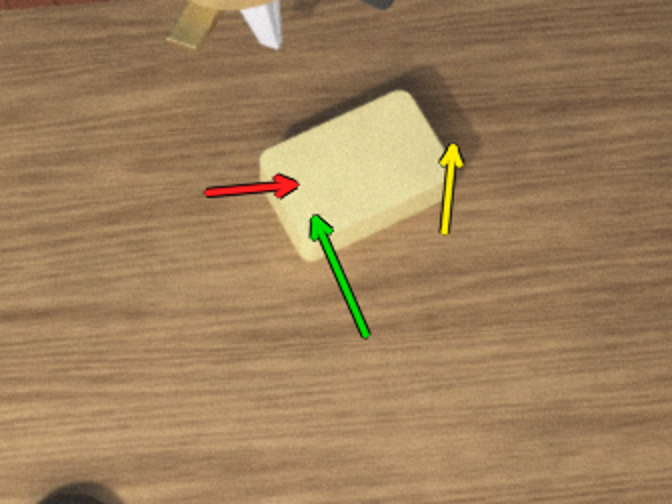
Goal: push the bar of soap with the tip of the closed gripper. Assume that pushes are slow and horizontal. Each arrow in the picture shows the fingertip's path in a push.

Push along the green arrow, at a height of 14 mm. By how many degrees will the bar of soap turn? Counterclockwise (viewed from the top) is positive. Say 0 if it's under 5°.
-19
